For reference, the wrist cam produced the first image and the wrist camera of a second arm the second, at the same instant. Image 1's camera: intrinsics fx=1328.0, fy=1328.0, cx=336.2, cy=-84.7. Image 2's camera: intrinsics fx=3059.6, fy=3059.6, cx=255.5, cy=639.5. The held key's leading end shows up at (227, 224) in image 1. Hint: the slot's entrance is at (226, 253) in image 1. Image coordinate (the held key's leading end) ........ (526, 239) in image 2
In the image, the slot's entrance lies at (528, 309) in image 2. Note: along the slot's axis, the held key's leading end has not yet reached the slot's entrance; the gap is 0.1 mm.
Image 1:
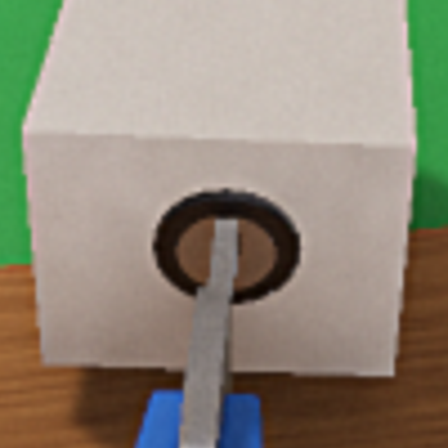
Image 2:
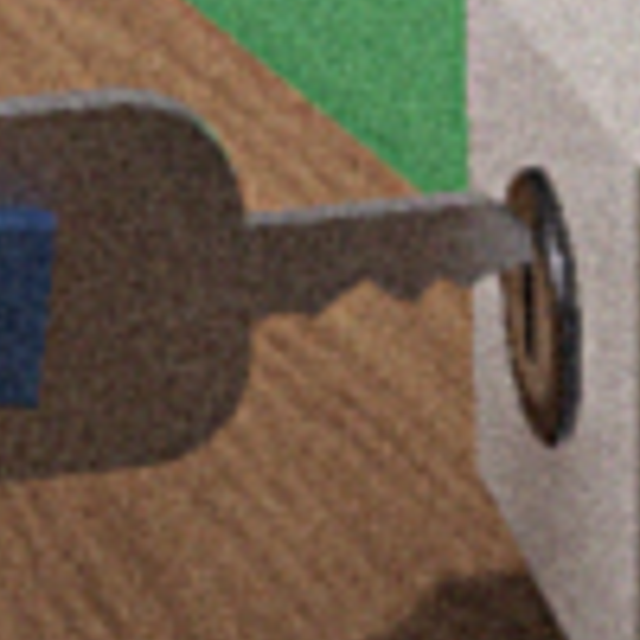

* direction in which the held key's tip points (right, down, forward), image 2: [0.99, -0.12, 0.11]
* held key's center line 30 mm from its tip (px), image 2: (105, 284)
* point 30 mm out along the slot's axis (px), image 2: (113, 354)
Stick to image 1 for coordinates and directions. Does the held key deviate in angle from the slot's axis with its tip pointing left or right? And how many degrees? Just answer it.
0°
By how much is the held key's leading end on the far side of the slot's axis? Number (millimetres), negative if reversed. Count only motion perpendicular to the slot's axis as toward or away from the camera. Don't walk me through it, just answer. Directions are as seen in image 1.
-5.3
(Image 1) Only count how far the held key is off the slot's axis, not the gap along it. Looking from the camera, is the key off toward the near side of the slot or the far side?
Near side
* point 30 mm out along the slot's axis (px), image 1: (207, 440)
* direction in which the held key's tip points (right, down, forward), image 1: [0.00, -0.50, 0.87]
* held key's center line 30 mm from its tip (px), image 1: (208, 409)
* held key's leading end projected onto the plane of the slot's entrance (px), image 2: (528, 239)
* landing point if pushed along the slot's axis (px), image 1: (227, 223)
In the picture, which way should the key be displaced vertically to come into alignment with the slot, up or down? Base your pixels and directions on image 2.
Down
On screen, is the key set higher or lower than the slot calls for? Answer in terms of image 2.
higher
